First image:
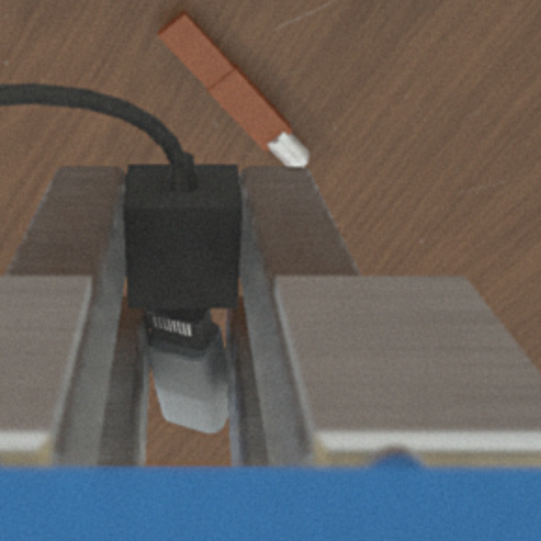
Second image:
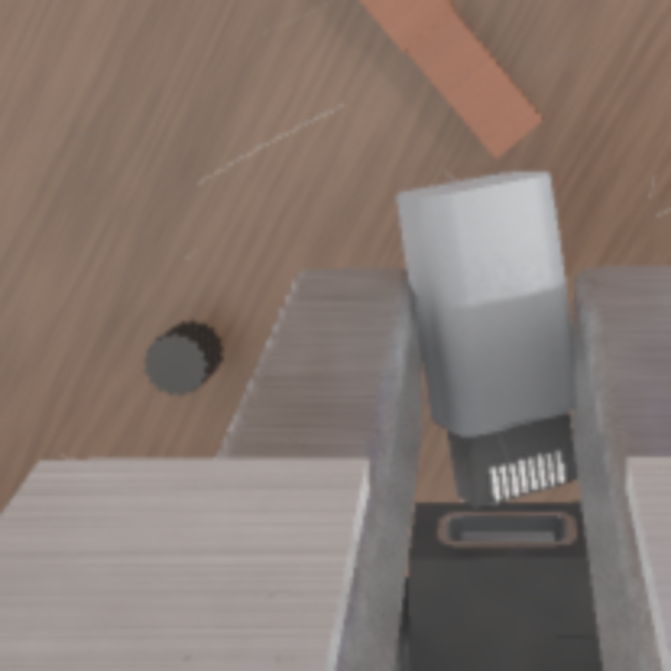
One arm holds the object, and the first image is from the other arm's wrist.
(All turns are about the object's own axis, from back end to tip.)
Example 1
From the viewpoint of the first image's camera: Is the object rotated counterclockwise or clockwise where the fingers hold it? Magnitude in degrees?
Clockwise, 24.6°
